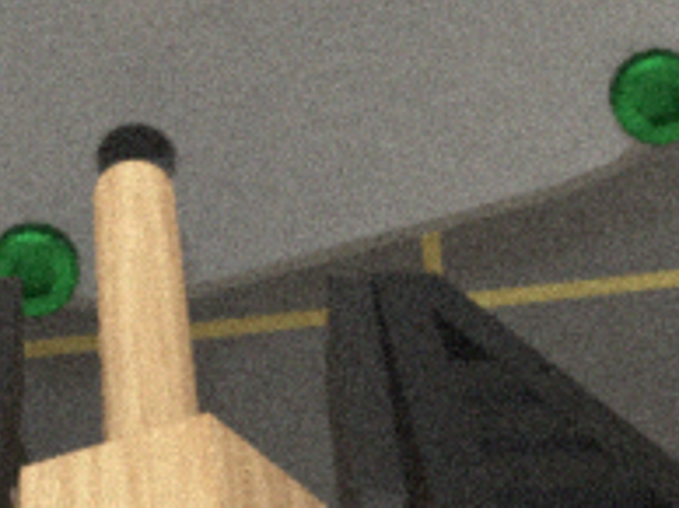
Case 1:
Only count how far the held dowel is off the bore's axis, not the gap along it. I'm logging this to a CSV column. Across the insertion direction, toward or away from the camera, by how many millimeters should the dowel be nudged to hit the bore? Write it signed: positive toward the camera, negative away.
-2.2
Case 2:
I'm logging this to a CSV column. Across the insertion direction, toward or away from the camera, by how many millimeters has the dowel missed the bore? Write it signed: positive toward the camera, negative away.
2.2
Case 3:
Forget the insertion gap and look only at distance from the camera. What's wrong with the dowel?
Too close to the camera.
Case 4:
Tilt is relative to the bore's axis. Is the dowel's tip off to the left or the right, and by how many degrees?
The left, 3°
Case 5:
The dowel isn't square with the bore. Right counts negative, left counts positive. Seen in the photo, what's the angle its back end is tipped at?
-3°
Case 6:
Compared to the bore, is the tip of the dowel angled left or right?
Left.
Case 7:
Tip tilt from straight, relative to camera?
2° toward the camera.
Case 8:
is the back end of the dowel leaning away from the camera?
yes
